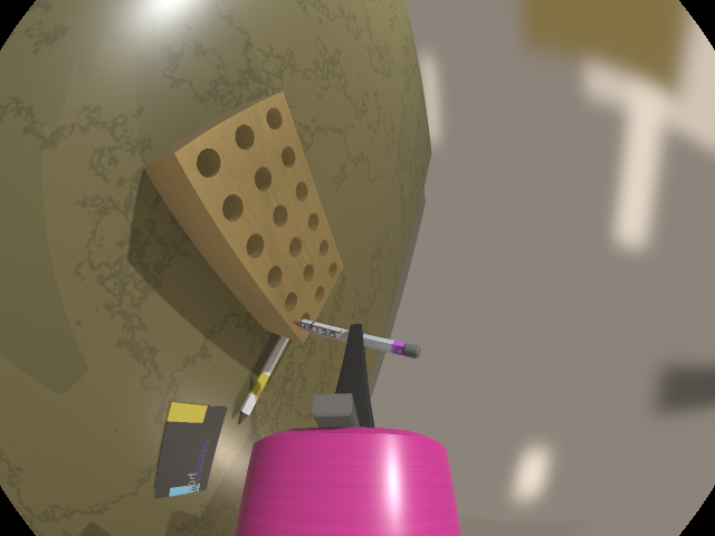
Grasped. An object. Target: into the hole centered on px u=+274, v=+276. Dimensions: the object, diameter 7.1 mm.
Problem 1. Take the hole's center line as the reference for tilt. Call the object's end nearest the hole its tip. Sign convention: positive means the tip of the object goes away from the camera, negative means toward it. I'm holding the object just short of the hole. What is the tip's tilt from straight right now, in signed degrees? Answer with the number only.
6
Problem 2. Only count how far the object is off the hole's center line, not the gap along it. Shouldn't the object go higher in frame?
Yes
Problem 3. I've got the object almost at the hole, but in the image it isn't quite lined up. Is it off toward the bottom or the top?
bottom
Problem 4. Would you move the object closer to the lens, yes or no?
Yes
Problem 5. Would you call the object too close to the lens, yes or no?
No
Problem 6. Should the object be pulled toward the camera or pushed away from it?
pulled
